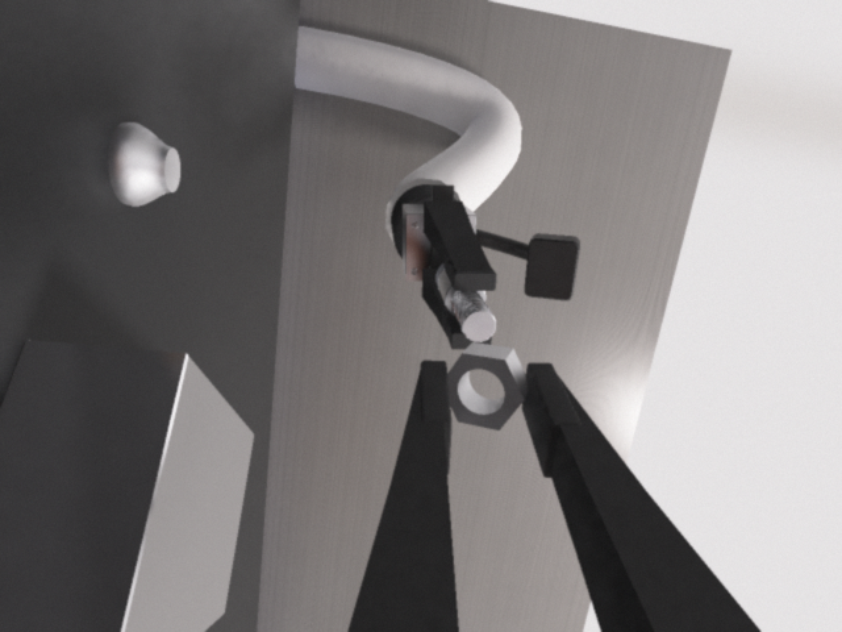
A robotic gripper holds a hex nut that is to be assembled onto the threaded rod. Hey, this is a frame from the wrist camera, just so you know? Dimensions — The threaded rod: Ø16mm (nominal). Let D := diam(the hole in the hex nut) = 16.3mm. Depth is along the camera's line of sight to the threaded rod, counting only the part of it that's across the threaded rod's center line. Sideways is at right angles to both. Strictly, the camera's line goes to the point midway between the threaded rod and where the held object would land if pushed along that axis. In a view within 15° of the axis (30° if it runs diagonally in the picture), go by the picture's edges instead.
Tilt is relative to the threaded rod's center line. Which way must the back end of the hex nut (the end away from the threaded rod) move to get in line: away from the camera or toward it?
Away from the camera
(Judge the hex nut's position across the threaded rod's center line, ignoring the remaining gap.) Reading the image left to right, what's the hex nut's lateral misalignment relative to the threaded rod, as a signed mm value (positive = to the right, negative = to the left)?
-5.1 mm
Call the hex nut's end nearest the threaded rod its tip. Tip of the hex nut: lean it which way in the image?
Left
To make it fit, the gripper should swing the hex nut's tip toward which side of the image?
Left
